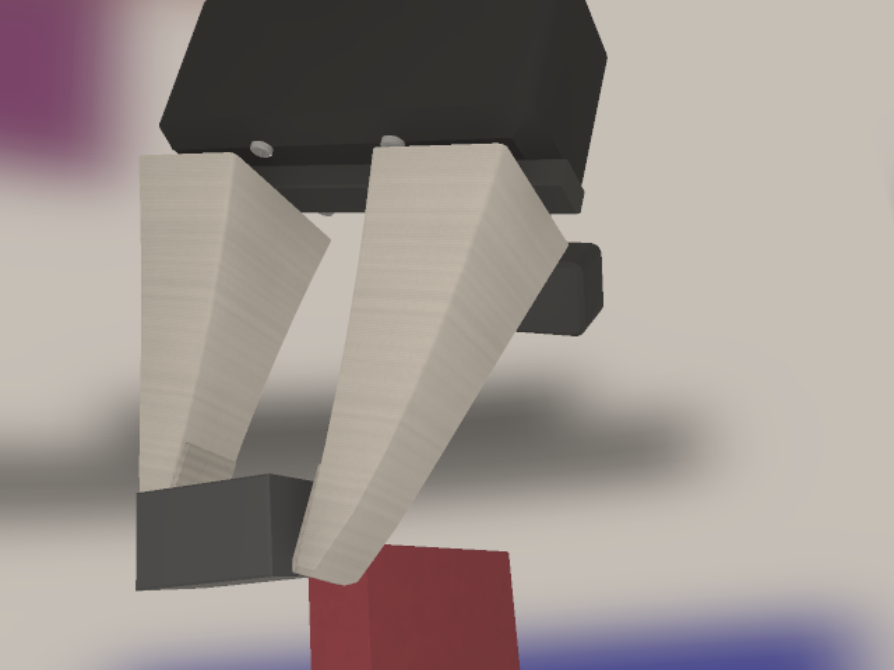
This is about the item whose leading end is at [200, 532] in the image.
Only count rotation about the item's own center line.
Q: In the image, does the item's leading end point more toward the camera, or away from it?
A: toward
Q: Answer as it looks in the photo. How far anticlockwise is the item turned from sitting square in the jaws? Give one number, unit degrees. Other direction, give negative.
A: 15.6
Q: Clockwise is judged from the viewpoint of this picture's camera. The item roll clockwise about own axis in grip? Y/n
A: no
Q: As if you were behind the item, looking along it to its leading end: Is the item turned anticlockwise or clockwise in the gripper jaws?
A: clockwise
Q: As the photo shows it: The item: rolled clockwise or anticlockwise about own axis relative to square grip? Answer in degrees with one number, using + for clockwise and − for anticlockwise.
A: -15.6
